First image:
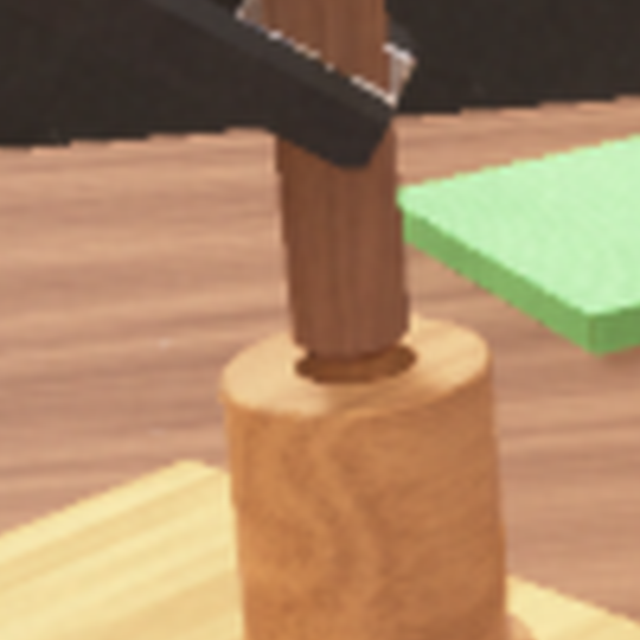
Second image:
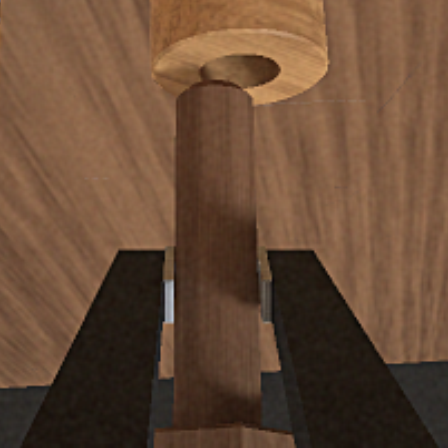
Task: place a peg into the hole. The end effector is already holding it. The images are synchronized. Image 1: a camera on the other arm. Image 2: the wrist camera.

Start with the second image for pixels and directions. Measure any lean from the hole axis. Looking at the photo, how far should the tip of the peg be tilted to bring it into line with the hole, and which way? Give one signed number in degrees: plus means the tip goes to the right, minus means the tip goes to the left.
-2°
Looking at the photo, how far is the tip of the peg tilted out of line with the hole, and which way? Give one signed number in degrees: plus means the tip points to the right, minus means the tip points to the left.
2°
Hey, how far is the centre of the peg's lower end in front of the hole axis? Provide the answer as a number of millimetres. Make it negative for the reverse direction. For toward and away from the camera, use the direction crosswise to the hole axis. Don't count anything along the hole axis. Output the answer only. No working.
-0.1
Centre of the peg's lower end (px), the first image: [352, 348]
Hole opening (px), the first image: [356, 362]
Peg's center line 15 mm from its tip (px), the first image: [337, 169]
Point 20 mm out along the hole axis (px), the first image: [337, 123]
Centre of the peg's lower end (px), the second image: [214, 91]
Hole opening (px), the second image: [239, 71]
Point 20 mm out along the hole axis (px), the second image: [248, 231]
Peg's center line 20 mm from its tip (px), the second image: [216, 253]
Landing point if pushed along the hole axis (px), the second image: [213, 73]
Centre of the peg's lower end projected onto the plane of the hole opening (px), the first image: [354, 376]
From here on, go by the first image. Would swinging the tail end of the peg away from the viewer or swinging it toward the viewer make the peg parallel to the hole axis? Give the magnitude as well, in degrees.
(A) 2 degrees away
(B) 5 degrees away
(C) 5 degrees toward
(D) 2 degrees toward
A
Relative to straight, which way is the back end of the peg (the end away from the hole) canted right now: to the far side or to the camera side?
Camera side
